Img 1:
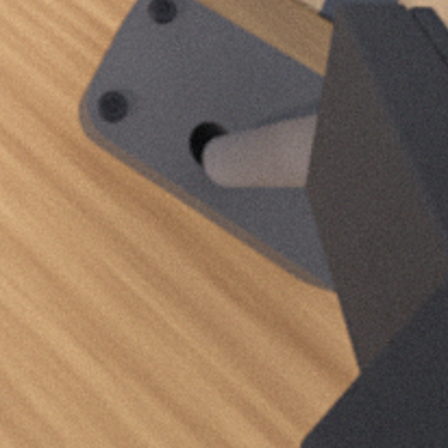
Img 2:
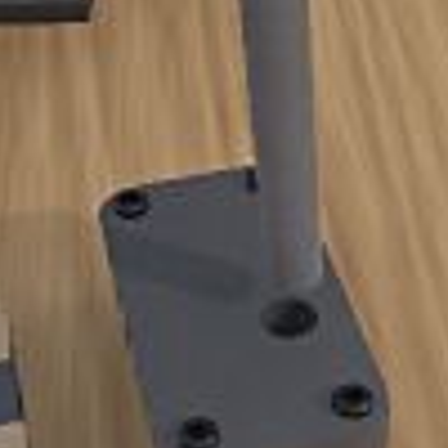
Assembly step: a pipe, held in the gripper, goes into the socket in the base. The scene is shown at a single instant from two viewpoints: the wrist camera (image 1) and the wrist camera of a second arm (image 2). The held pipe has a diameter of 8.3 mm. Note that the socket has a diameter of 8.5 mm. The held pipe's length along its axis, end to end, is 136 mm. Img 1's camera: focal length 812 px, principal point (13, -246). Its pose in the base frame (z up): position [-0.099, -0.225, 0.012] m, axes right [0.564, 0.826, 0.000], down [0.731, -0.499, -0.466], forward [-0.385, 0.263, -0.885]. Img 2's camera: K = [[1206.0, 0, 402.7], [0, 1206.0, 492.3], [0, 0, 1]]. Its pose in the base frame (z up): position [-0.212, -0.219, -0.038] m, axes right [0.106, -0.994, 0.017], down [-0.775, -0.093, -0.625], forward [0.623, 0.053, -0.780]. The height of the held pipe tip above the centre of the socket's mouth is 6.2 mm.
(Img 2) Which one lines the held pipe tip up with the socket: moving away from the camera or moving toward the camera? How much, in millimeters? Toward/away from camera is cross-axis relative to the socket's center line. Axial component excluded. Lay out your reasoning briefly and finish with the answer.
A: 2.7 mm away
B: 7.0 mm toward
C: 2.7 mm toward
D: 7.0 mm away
Img 2: tip at (295, 273), socket at (288, 317)
Img 1: tip at (225, 161), socket at (211, 145)
Let g be the gap along the axis, d the offset away from img 2's camera, and s the offset to the right in img 2
s ≈ 1.4 mm
In img 2 it looks 6.4 mm out along the axis: 0.73 g + 0.68 d = 6.4
In img 1 it looks 3.0 mm across the axis (down is positive): 0.8 d + 0.61 s = 3.0
Solving: g = 6.3 mm, d = 2.7 mm
Final answer: C
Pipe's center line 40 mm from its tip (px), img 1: (293, 153)
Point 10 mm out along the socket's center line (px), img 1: (223, 143)
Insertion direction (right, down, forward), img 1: [0.00, 0.47, 0.88]
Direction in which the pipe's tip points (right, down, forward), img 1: [-0.01, 0.47, 0.88]
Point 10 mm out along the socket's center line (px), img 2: (284, 265)
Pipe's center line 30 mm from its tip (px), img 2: (280, 89)
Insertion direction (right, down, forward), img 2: [-0.02, 0.63, 0.78]
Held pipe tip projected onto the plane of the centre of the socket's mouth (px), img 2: (297, 304)
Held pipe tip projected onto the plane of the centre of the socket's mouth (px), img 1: (218, 162)
